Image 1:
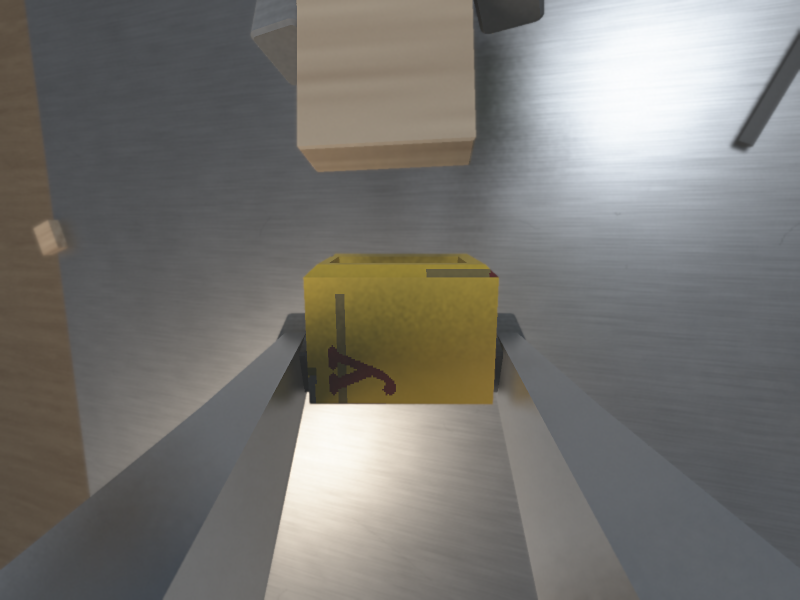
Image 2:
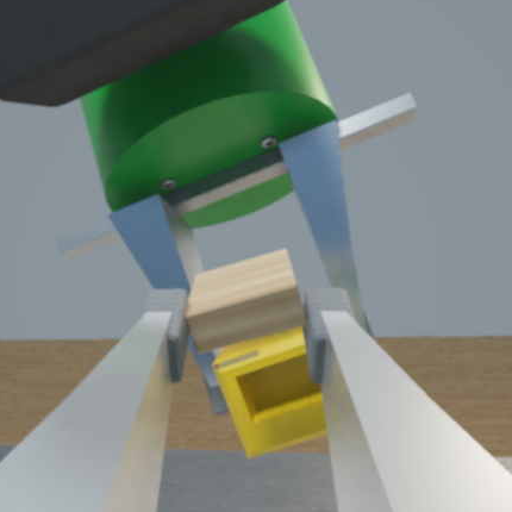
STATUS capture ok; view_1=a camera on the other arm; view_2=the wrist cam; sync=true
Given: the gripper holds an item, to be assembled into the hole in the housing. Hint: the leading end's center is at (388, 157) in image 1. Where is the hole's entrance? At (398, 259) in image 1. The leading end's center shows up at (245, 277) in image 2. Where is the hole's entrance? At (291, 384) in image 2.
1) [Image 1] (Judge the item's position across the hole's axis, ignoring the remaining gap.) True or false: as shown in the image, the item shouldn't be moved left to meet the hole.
True
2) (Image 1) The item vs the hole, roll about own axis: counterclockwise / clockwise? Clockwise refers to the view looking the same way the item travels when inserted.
clockwise
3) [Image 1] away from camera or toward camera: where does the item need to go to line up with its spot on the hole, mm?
away from camera, 30.3 mm
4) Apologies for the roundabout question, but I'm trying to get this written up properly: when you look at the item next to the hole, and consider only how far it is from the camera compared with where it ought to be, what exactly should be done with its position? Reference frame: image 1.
Move it farther from the camera
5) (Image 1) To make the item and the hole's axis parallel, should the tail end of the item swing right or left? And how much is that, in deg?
right, 1 degree
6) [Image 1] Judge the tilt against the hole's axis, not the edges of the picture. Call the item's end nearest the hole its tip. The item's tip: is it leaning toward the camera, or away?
toward
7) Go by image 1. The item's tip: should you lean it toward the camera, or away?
away
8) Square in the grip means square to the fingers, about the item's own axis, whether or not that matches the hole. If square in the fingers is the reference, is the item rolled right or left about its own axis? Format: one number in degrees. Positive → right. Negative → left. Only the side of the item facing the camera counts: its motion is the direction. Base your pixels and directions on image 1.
+17
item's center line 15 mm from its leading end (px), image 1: (387, 40)
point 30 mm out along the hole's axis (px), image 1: (398, 99)
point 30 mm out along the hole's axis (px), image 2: (288, 430)
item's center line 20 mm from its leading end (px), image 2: (245, 312)
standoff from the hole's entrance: 15.7 mm
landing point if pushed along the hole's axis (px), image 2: (252, 272)
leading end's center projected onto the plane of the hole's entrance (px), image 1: (389, 283)
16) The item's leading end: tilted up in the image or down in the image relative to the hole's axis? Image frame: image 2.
up
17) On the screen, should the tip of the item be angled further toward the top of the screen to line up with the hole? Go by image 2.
No
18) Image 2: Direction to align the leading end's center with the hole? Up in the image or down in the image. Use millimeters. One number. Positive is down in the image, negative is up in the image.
+28.6
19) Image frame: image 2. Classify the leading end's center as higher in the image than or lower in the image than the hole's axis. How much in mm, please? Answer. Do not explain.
higher, 28.6 mm
